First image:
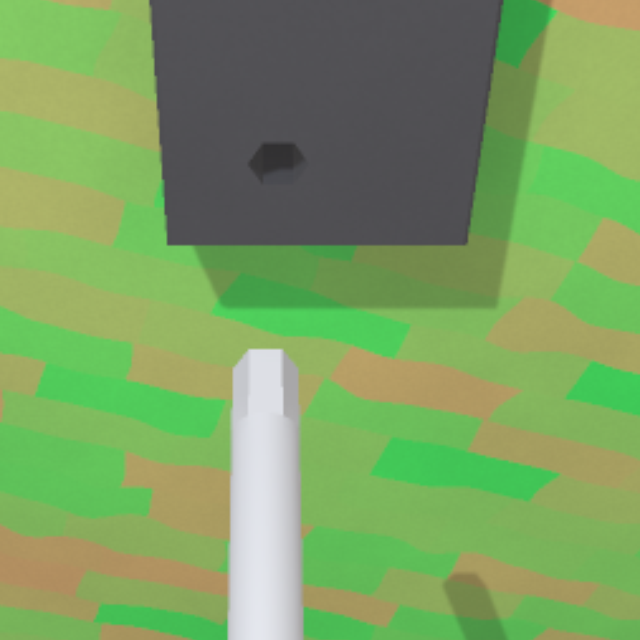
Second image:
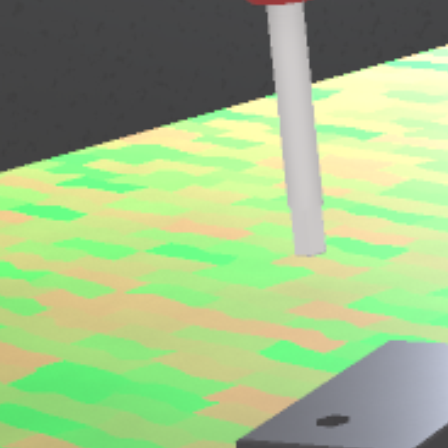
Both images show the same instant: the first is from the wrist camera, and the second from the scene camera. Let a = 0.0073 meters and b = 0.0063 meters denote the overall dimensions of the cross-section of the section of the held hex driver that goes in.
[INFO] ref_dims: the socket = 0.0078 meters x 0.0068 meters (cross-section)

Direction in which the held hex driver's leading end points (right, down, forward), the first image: [0.00, -0.80, 0.60]
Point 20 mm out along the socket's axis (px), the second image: [322, 328]
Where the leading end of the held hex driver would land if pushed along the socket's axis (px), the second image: [328, 418]
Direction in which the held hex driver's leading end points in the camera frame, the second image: [0.08, 0.97, 0.21]
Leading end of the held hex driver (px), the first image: [265, 366]
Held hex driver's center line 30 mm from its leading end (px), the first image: [265, 589]
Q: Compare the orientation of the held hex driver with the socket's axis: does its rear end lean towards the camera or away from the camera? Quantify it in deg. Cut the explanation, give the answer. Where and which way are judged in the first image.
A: 0°
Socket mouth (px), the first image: [278, 164]
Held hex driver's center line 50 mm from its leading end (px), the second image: [285, 13]
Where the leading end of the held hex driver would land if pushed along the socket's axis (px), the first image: [265, 157]
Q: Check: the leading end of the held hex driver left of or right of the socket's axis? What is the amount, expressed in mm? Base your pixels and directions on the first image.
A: Left, 1.6 mm
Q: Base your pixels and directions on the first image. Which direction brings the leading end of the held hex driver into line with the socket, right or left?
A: Right
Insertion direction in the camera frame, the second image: [0.08, 0.97, 0.21]
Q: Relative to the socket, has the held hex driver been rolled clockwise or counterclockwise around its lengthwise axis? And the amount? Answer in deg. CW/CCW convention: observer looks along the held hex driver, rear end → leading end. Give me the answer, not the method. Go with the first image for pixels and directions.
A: 0°
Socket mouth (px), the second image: [332, 421]
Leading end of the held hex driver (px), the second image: [310, 252]
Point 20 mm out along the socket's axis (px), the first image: [279, 273]
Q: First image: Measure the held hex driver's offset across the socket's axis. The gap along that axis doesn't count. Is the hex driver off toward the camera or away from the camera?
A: toward the camera
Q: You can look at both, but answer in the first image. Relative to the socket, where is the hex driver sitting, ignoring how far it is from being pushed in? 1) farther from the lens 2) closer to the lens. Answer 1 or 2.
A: 2
